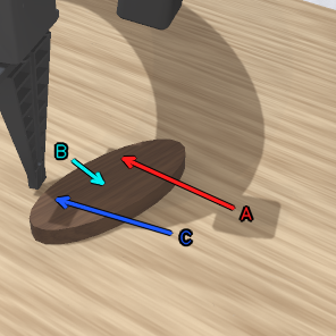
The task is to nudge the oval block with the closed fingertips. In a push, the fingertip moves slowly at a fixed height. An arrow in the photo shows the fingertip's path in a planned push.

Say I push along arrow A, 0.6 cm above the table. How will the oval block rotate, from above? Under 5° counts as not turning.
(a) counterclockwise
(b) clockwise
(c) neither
a

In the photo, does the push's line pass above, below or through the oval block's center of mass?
Above it

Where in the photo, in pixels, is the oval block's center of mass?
(112, 188)

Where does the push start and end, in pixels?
From (232, 207) to (124, 158)
